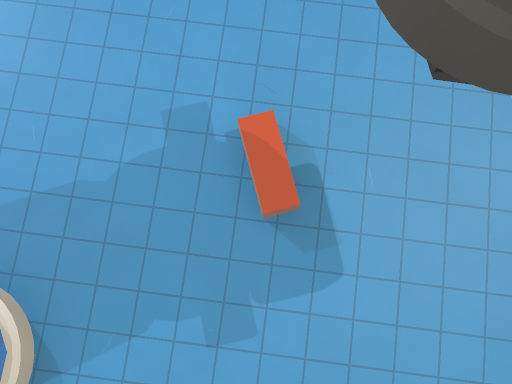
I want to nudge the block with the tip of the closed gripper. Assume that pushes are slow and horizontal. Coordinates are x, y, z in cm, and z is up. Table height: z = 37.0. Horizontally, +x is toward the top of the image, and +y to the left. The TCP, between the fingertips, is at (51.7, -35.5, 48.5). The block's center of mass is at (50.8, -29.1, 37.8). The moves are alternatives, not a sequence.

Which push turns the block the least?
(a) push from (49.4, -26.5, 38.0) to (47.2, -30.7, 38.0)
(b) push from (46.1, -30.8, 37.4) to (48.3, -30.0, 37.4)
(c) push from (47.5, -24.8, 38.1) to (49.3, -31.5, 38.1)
(b)

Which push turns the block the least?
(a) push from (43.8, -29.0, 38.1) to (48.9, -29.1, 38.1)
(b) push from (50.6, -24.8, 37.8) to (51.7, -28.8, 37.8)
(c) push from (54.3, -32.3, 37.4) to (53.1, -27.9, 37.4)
(a)

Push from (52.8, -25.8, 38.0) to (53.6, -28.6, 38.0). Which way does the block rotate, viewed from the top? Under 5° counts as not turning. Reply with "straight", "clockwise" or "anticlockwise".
clockwise

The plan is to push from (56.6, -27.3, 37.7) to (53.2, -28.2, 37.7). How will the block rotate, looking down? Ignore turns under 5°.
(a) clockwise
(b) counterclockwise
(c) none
c

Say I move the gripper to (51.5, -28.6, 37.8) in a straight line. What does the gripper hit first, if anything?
The block

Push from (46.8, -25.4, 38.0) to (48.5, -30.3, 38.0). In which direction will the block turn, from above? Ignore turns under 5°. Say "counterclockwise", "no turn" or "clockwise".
counterclockwise

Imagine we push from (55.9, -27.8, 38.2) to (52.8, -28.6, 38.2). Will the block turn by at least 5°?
No.

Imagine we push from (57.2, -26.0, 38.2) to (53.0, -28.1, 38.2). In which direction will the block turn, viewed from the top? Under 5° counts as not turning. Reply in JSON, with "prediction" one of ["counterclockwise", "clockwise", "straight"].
{"prediction": "straight"}

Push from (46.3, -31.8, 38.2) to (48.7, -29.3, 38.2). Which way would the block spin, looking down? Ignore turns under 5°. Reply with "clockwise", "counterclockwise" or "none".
clockwise

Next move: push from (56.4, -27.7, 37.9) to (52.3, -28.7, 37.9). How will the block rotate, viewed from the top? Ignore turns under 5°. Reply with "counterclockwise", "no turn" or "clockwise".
no turn
